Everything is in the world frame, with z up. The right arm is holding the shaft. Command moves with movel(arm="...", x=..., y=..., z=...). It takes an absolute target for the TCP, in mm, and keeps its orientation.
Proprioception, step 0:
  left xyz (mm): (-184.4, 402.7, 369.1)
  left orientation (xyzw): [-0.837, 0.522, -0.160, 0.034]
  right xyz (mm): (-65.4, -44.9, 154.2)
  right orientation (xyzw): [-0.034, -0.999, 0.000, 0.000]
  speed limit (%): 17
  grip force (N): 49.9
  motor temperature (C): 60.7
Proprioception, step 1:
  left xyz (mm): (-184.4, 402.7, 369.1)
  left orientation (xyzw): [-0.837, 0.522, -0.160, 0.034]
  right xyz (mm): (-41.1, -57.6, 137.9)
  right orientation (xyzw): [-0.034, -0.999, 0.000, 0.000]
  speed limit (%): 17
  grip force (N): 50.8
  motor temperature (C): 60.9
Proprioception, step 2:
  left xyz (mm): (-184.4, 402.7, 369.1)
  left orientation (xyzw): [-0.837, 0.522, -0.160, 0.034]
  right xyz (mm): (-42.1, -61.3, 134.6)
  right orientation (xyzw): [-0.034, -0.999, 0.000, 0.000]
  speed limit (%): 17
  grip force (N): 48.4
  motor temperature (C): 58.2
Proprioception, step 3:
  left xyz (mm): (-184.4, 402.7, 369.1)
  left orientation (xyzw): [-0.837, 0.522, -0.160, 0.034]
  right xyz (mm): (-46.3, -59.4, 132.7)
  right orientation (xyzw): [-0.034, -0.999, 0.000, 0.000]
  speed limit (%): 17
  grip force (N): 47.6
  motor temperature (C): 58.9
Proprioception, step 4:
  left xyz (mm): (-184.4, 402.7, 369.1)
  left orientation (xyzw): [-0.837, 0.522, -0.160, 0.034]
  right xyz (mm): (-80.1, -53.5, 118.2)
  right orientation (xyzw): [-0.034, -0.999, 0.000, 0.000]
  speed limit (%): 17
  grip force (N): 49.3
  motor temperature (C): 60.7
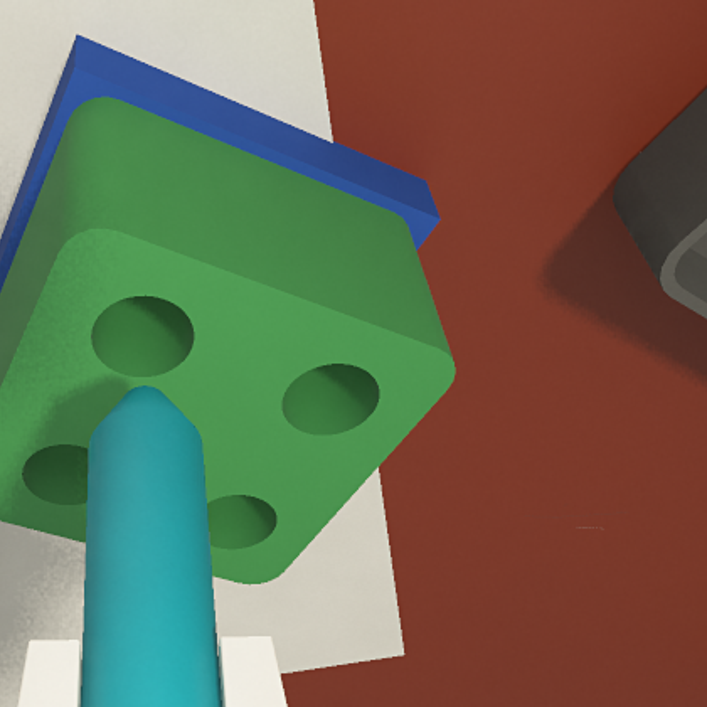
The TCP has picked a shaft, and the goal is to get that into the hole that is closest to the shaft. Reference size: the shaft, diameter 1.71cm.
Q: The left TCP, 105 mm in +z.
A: movel(arm="left", x=-184.4, y=402.7, z=474.1)
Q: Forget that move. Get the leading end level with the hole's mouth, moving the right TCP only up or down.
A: movel(arm="right", x=-80.1, y=-53.5, z=102.5)
